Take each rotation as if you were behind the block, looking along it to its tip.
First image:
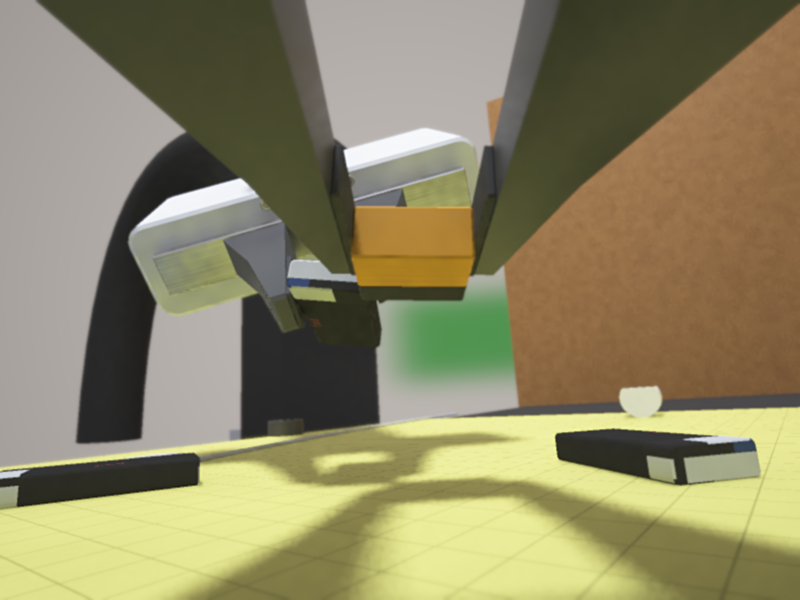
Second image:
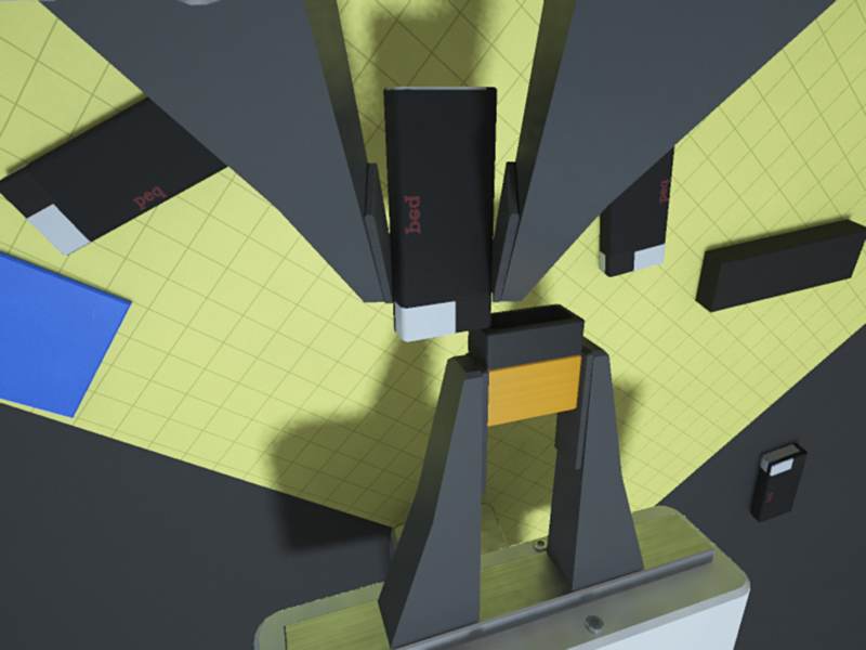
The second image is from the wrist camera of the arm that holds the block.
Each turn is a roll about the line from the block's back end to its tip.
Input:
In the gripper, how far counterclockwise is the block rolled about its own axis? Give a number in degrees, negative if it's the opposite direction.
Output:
23
